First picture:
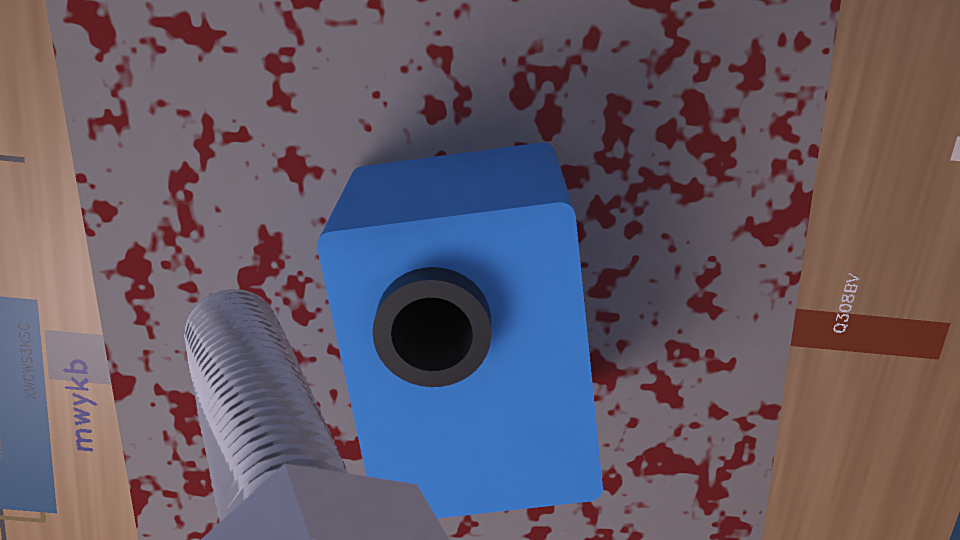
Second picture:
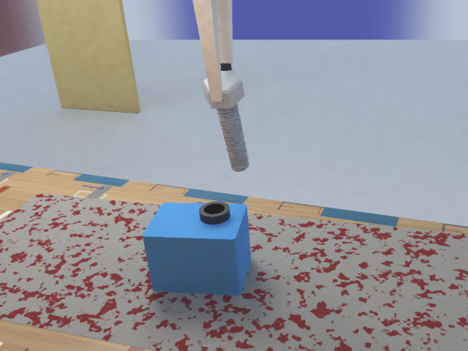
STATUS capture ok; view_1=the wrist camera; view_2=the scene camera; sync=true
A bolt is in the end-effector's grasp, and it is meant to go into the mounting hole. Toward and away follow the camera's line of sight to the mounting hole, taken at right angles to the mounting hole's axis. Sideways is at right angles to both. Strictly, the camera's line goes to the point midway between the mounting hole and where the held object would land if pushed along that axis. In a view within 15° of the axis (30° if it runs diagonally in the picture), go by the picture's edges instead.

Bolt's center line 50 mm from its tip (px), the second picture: (231, 128)
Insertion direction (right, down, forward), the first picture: [0.00, -0.37, 0.93]
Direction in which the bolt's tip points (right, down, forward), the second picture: [0.16, 0.68, 0.71]
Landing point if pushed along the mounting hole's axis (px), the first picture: (262, 279)
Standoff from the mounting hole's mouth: 29 mm
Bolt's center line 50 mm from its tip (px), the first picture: (267, 442)
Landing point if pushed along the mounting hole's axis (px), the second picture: (242, 190)
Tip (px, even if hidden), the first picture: (231, 330)
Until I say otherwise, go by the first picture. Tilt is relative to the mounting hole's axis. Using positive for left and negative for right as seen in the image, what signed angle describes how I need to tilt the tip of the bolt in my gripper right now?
-19°
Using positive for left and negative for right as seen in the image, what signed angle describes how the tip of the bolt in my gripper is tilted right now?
19°
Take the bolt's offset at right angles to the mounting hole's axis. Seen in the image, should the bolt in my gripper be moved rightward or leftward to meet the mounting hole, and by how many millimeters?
Rightward, 44 mm
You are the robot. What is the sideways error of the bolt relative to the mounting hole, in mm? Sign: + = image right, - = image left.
-44 mm
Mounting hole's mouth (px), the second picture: (214, 208)
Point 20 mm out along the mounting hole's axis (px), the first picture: (427, 372)
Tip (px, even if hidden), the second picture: (239, 165)
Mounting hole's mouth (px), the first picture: (431, 335)
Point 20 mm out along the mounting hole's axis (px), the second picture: (212, 190)
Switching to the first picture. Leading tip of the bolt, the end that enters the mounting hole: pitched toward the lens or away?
Away
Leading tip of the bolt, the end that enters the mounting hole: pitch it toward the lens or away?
Toward the lens
